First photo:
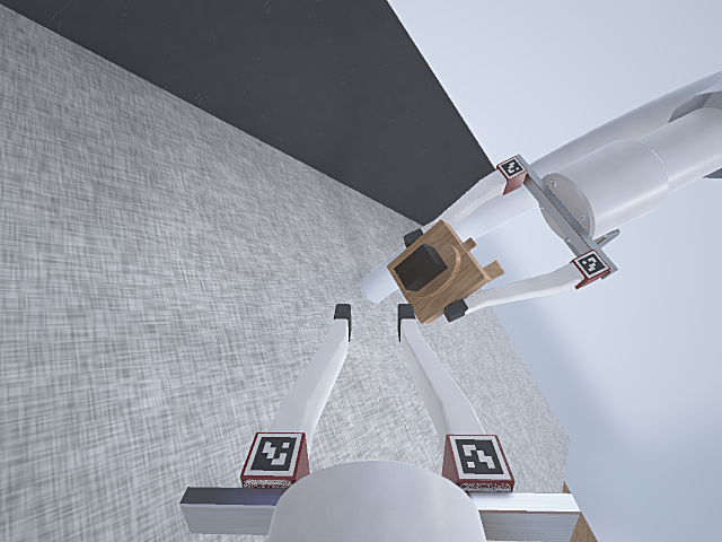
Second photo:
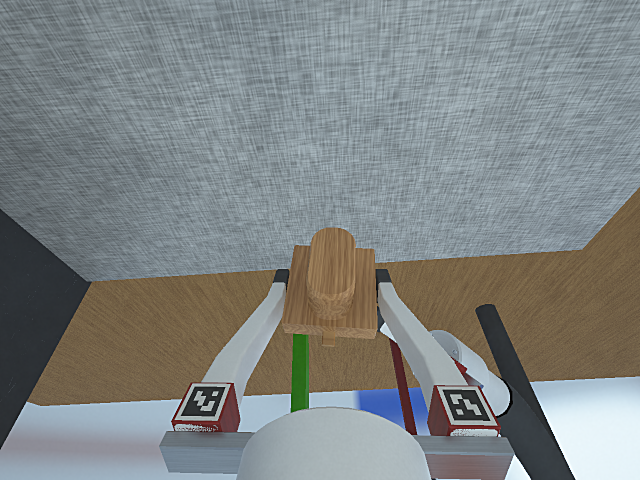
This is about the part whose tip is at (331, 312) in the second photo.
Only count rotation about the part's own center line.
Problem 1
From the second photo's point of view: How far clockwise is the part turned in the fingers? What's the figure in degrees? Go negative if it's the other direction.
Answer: 3.5
